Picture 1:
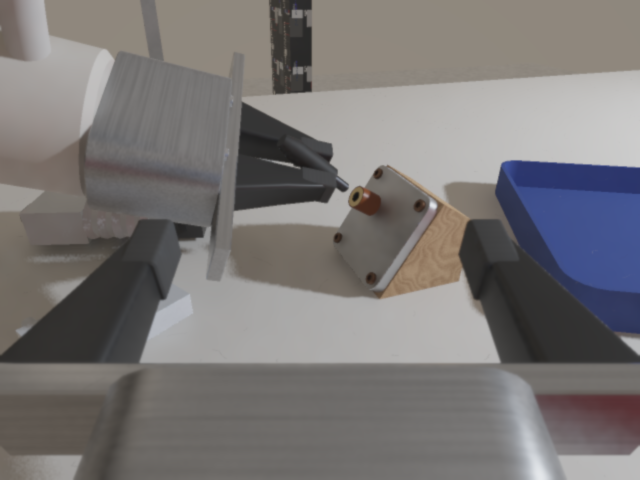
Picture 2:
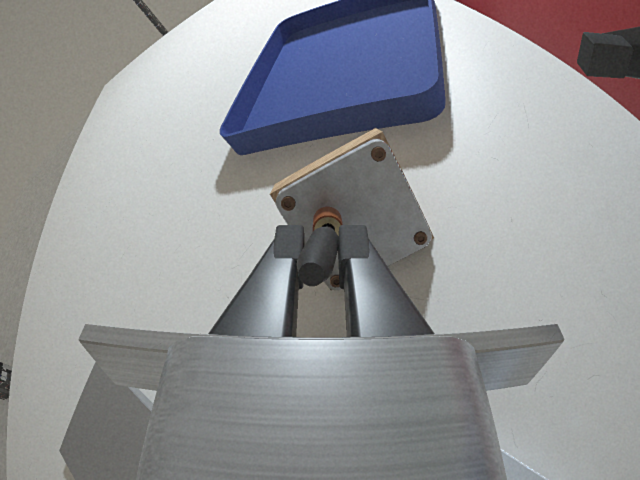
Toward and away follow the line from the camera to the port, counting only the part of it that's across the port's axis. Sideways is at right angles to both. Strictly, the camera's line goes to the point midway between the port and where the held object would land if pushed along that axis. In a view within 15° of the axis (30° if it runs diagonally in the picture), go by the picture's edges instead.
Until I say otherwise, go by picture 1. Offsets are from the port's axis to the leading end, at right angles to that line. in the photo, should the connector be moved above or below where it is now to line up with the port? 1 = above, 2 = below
2
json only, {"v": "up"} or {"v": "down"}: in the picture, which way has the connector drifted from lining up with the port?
{"v": "up"}
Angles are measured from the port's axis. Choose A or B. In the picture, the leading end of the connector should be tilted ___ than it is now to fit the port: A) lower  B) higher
B
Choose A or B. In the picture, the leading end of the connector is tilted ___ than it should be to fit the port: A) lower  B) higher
A
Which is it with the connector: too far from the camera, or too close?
Too close to the camera, 0.8 mm.
